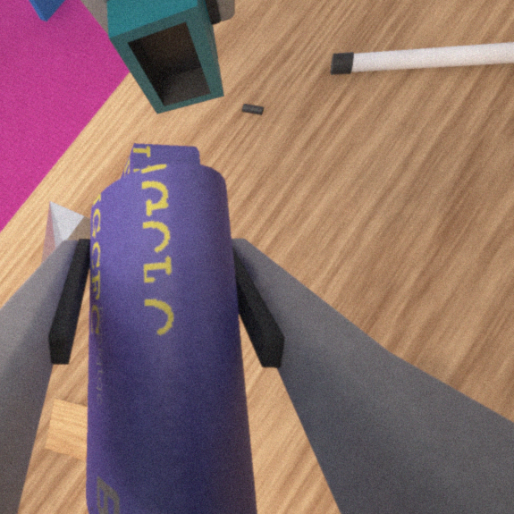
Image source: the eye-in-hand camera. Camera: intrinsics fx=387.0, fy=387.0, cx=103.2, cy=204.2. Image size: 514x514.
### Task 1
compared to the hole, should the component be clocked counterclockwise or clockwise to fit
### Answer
counterclockwise
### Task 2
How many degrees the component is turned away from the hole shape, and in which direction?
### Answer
30.7° clockwise
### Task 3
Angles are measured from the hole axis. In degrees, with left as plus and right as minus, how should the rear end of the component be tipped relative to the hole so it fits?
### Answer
-2.7°
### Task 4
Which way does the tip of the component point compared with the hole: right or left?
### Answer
Right
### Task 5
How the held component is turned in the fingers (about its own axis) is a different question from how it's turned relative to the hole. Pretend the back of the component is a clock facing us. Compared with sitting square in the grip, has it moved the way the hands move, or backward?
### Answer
It has moved the way the hands move, 10.4°.
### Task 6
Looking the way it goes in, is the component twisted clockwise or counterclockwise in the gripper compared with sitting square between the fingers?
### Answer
It's twisted clockwise in the gripper.
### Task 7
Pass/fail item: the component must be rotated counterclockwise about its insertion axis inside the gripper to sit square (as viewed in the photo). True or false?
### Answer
True
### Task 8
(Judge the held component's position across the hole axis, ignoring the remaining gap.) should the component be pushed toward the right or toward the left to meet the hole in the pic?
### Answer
toward the right
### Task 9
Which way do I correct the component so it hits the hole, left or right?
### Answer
right
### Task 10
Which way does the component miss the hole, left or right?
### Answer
left
